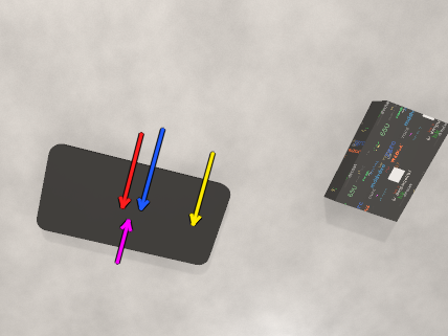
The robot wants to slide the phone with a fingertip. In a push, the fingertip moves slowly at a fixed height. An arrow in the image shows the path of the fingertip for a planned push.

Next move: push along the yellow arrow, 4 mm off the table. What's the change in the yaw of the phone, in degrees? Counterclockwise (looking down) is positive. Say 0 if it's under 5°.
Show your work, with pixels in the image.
The push goes from (212, 153) to (193, 223).
In the image, it goes mostly down.
The center of mass is at (132, 206).
The push's line passes right of the center of mass.
Pushing down, right of the center of mass, turns it clockwise.
Answer: -26
